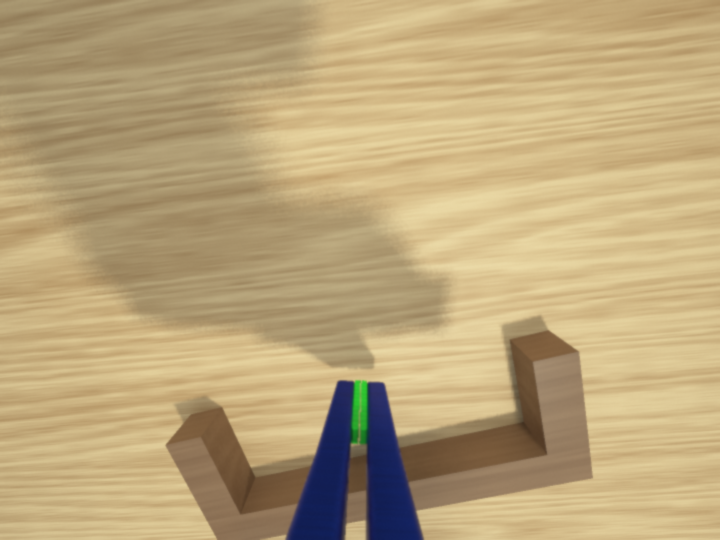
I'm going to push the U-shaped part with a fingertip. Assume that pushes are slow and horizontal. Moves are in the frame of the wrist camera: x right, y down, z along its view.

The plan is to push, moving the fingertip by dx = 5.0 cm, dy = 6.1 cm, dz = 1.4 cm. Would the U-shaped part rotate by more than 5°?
Yes.
